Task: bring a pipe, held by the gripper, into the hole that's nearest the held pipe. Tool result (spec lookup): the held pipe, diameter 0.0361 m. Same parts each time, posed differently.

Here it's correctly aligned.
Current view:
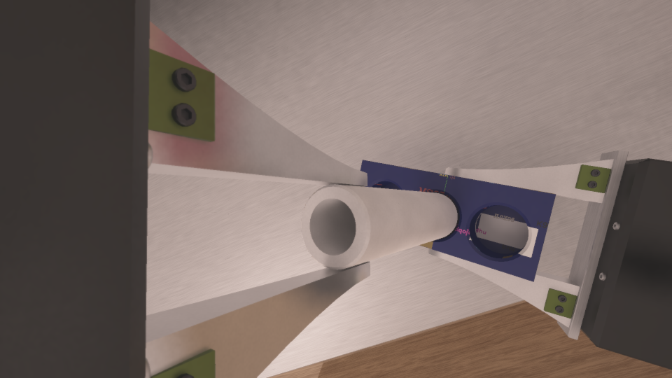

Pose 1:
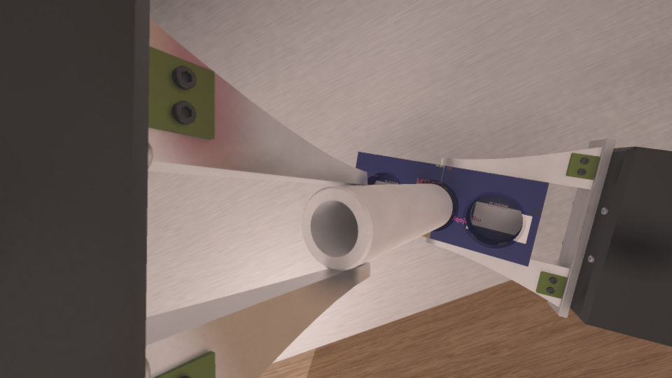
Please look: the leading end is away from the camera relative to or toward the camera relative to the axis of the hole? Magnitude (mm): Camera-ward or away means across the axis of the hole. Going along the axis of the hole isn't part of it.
Away, 0.4 mm
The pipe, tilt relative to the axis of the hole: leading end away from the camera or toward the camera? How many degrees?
Toward, 1°
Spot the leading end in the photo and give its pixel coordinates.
x=428, y=206
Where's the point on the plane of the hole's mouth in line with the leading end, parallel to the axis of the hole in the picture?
x=430, y=205
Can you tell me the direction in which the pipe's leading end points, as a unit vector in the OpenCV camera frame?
[0.54, -0.02, 0.84]

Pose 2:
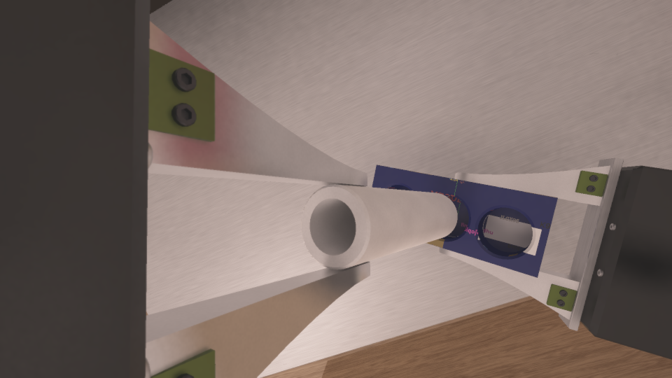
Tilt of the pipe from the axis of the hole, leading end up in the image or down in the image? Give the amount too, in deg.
0°
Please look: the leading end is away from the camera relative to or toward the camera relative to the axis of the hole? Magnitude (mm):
Away, 0.9 mm
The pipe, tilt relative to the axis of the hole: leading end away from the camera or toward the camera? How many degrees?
0°
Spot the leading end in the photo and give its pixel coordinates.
x=433, y=215
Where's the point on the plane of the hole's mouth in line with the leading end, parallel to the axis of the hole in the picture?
x=443, y=214
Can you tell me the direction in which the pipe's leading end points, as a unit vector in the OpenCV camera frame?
[0.57, 0.04, 0.82]

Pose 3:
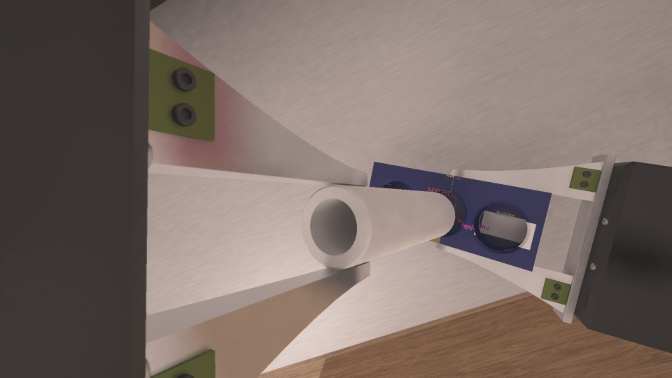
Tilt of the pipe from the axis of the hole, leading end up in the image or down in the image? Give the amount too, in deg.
0°
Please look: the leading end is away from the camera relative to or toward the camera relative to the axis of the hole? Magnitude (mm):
0.0 mm
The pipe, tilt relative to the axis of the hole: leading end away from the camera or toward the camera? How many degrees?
0°
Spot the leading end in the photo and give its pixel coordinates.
x=431, y=214
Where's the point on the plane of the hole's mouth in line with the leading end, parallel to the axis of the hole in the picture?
x=441, y=213
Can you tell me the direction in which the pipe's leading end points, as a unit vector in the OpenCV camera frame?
[0.56, 0.03, 0.83]

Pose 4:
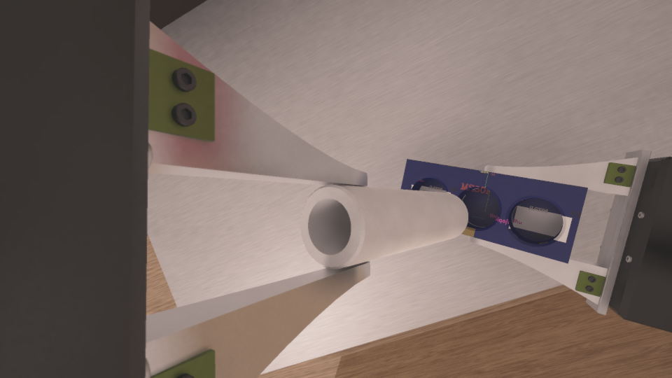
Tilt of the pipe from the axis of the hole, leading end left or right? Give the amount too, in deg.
Right, 3°
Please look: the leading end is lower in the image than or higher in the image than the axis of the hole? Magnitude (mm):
Lower, 5.7 mm
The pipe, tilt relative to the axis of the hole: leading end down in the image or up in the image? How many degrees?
0°
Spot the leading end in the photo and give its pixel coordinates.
x=443, y=215
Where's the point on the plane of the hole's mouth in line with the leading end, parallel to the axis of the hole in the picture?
x=462, y=213
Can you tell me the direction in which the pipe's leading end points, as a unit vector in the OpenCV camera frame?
[0.63, 0.03, 0.78]

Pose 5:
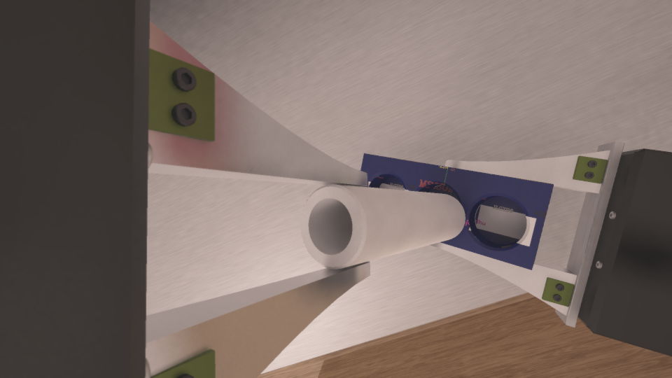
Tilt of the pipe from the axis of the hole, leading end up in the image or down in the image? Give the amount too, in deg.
Down, 1°
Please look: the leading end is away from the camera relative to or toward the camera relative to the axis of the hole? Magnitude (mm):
Toward, 6.2 mm
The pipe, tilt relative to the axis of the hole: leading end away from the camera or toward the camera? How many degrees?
Toward, 3°
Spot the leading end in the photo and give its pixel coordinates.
x=441, y=216
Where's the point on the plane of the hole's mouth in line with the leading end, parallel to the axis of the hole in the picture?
x=443, y=216
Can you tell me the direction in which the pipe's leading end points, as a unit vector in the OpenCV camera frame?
[0.61, 0.04, 0.79]

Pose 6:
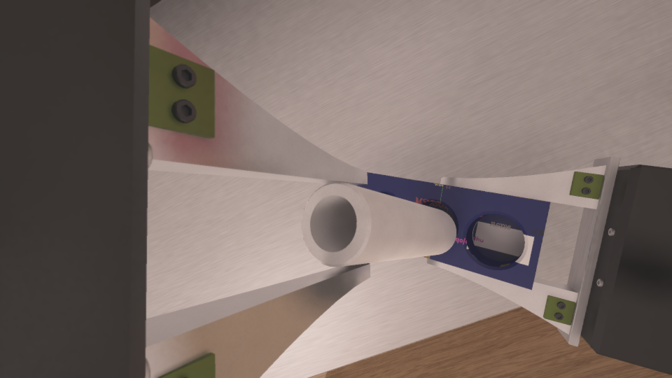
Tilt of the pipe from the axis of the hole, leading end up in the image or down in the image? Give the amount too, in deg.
Down, 5°
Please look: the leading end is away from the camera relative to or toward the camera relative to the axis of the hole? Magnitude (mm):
Toward, 0.5 mm
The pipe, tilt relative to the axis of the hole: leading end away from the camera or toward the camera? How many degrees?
Away, 2°
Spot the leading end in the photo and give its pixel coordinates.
x=432, y=231
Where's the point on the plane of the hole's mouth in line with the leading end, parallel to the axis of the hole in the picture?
x=433, y=231
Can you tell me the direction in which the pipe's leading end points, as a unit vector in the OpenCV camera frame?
[0.56, 0.14, 0.82]

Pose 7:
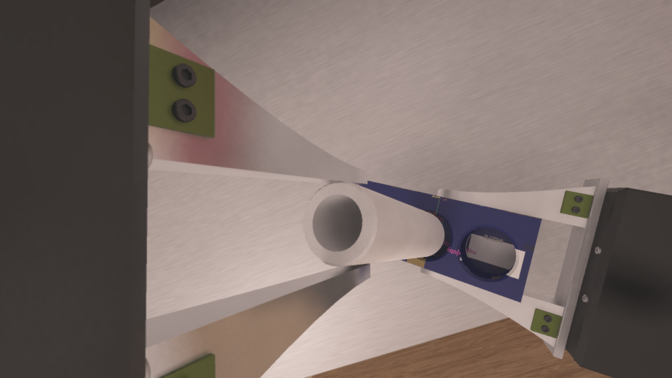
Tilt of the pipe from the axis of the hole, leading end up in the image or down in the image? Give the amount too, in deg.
Down, 4°
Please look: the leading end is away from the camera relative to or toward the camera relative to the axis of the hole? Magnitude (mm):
Away, 1.5 mm
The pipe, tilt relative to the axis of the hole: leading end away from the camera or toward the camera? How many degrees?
Away, 5°
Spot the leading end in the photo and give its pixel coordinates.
x=421, y=233
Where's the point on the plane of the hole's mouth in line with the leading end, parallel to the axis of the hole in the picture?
x=424, y=233
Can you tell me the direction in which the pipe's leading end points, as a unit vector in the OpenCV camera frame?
[0.49, 0.16, 0.86]
